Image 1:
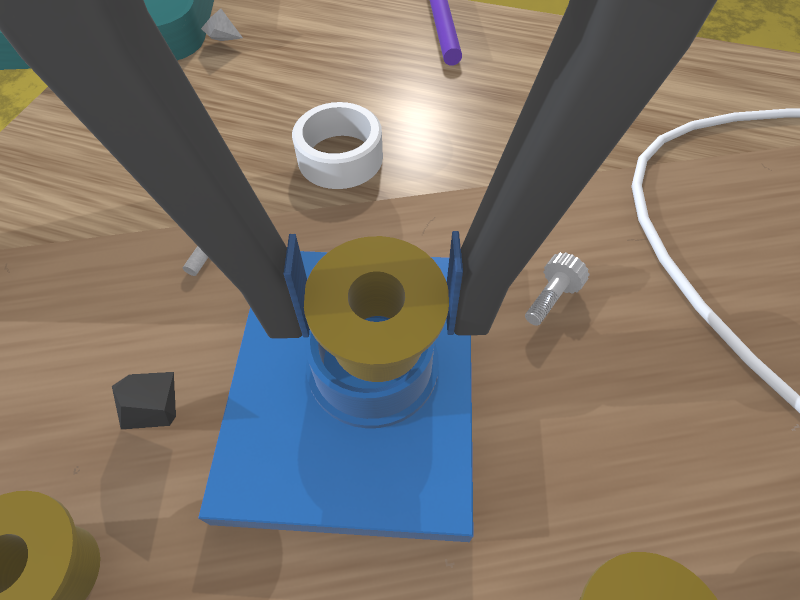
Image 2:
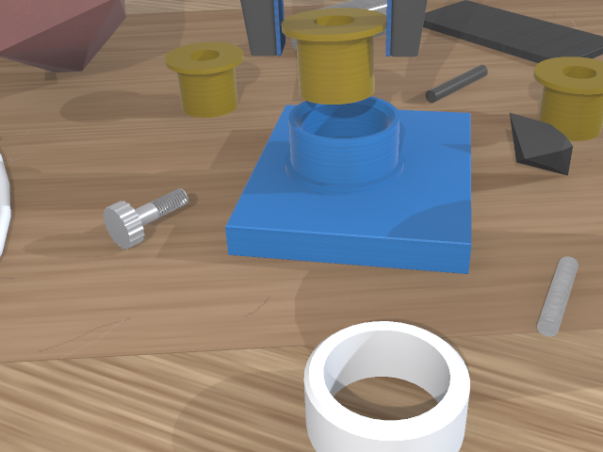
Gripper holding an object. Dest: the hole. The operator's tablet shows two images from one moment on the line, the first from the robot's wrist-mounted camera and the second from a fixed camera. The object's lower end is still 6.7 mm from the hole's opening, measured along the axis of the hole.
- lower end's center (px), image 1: (377, 337)
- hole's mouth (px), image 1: (369, 336)
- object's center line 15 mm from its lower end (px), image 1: (377, 312)
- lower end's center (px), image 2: (336, 91)
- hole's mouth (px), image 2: (344, 115)
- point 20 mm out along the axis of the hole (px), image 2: (343, 56)
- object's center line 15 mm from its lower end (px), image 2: (335, 45)
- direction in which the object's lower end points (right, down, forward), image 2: [0.06, 0.87, 0.49]
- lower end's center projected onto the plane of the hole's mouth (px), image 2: (337, 110)
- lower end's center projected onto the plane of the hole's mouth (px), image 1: (378, 349)

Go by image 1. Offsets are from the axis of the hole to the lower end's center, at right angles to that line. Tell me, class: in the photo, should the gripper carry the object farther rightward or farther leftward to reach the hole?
It should carry it farther leftward.

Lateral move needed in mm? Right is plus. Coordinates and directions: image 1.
-2.2 mm

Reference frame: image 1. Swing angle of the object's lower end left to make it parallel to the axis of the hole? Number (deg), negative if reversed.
-1

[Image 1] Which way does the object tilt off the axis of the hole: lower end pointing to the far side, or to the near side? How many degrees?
4 degrees to the far side

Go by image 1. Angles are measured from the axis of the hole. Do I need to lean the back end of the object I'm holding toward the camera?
No.

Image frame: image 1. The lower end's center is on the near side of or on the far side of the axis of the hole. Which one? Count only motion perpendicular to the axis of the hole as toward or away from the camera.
near side

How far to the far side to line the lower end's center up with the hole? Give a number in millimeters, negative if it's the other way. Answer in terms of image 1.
+4.2

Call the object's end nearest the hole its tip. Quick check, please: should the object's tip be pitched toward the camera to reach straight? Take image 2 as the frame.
No

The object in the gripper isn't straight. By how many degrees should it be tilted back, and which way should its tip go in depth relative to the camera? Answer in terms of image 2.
4°, tip away from the camera
